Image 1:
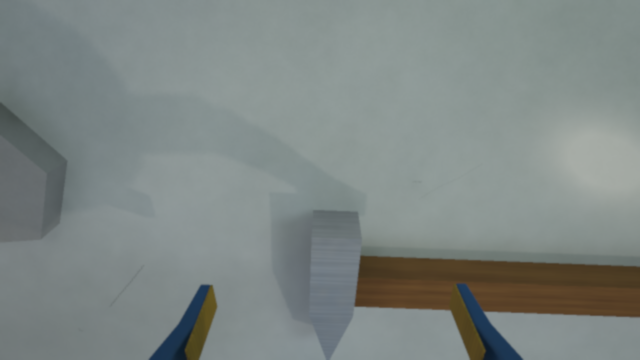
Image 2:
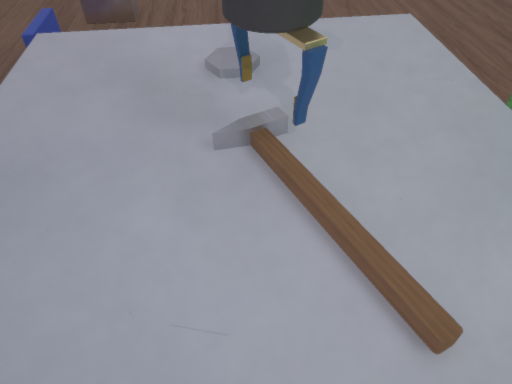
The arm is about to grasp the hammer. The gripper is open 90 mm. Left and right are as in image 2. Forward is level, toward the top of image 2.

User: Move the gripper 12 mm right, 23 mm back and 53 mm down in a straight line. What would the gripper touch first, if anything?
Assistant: The table
